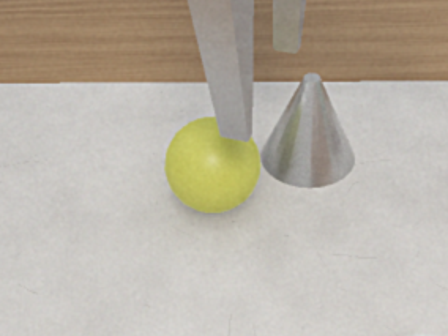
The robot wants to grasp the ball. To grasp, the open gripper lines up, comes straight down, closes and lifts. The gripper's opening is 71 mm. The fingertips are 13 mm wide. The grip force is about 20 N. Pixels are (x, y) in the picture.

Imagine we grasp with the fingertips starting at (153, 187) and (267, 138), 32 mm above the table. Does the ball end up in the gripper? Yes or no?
Yes
